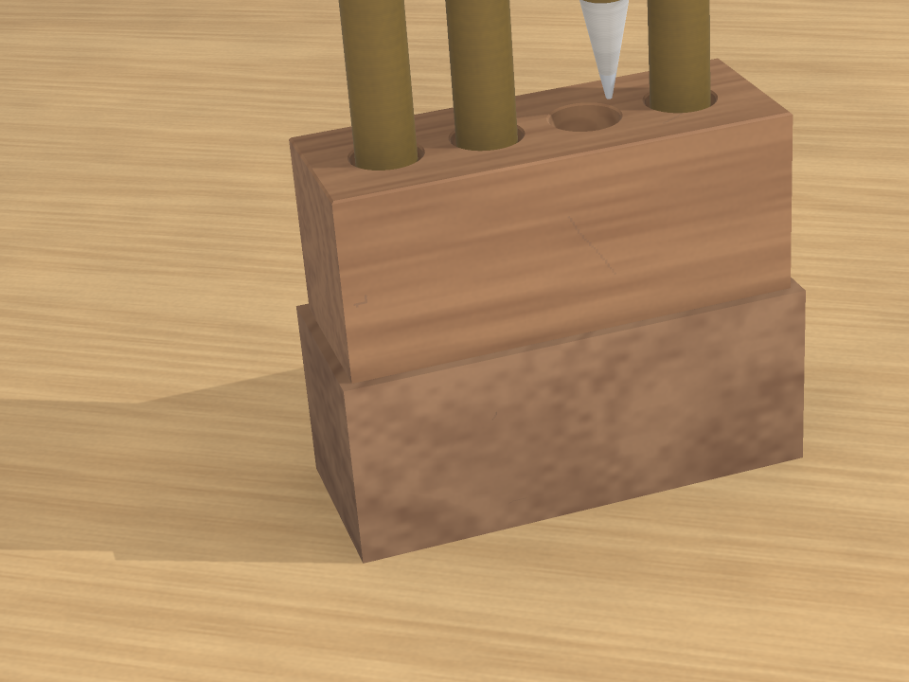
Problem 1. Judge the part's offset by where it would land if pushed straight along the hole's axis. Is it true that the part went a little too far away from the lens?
Yes
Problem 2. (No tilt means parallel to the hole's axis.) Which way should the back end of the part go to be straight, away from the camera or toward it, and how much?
Away from the camera, 11 degrees.
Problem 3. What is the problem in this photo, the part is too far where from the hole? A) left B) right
B
